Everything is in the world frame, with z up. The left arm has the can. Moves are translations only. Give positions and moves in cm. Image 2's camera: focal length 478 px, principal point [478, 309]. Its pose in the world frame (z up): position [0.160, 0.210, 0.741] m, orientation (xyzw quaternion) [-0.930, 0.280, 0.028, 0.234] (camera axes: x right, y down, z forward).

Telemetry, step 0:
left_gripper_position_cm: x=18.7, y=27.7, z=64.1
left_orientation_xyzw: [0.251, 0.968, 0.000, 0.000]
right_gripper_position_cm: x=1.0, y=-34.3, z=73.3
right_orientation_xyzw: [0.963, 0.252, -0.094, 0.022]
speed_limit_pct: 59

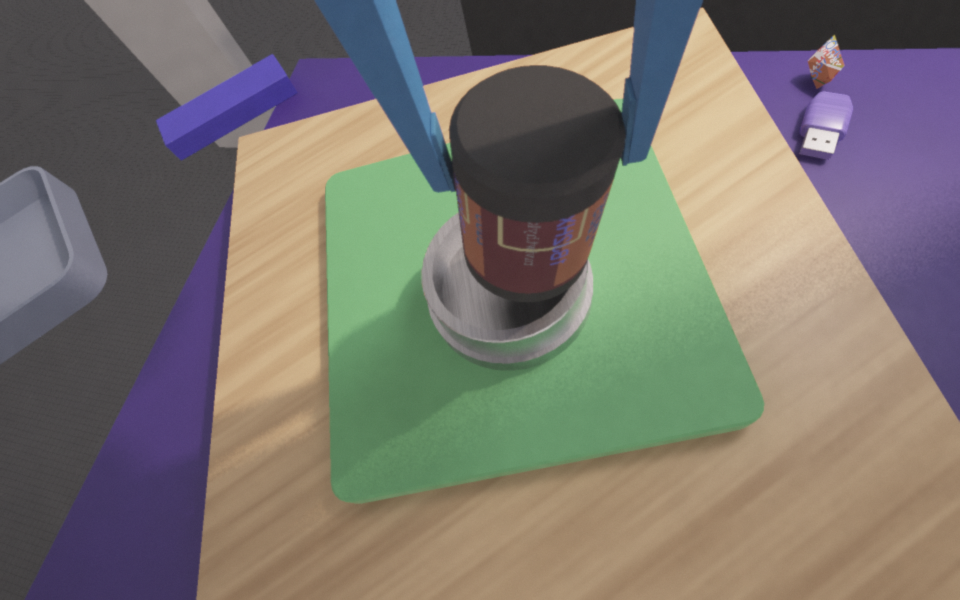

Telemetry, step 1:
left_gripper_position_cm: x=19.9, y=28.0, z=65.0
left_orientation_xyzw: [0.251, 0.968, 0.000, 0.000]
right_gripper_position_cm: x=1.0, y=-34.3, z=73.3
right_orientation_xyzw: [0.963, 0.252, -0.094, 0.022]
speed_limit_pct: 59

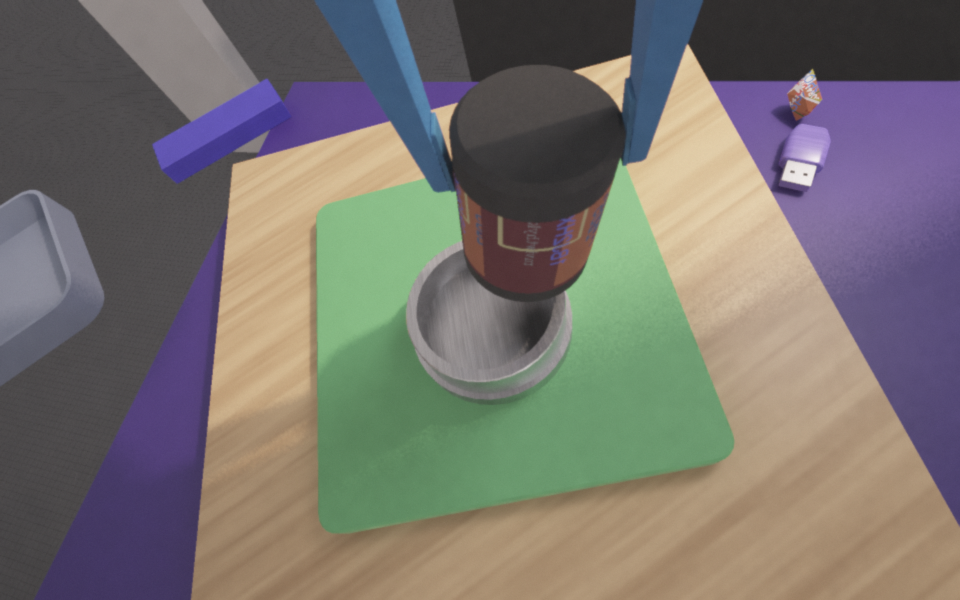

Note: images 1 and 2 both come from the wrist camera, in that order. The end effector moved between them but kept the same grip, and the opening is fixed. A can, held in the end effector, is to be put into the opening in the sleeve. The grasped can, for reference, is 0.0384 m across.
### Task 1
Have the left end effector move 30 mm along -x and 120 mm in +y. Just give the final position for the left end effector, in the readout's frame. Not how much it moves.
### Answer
x=16.9, y=40.0, z=65.0
